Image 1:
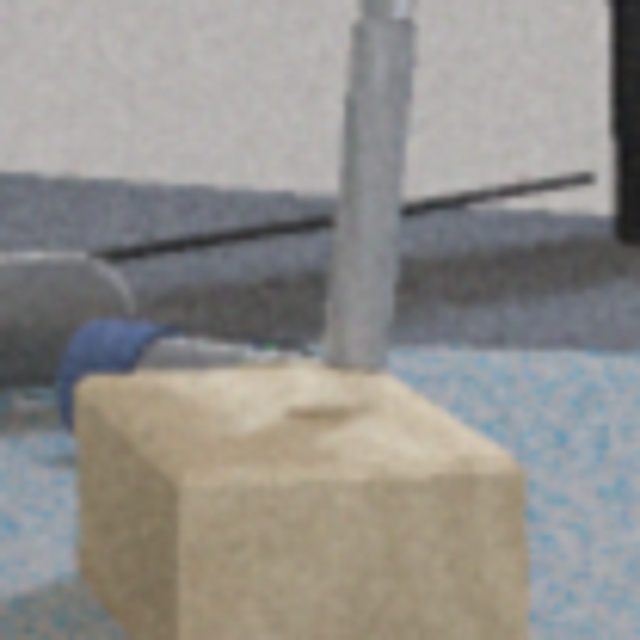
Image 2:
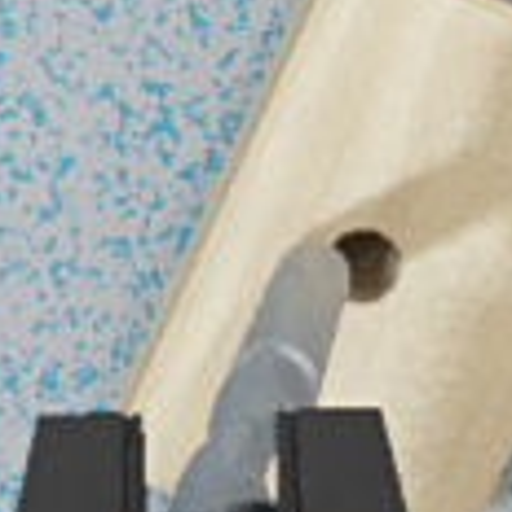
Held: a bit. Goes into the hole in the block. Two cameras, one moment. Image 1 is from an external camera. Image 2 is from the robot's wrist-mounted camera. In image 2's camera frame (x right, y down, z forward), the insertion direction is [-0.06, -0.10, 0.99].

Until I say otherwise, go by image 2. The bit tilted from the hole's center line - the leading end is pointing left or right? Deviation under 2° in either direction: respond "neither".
right
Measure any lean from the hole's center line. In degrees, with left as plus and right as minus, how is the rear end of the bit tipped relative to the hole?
+7.9°
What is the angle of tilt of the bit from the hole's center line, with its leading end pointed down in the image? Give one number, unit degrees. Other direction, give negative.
-0.7
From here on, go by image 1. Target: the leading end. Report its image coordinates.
(354, 371)
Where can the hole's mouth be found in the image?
(318, 411)
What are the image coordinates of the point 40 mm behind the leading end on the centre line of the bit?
(383, 36)
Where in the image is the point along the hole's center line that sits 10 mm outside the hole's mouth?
(317, 326)
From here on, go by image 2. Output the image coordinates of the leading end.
(312, 276)
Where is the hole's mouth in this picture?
(362, 267)
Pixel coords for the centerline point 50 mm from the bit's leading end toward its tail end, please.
(261, 418)
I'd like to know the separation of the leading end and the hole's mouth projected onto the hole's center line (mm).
4.2 mm
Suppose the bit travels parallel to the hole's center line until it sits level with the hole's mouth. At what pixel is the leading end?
(310, 267)
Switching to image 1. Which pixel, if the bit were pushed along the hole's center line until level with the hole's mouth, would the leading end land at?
(354, 406)
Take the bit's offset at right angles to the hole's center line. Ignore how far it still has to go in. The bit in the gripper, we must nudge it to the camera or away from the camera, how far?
To the camera, 3.4 mm.
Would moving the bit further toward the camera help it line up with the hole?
Yes
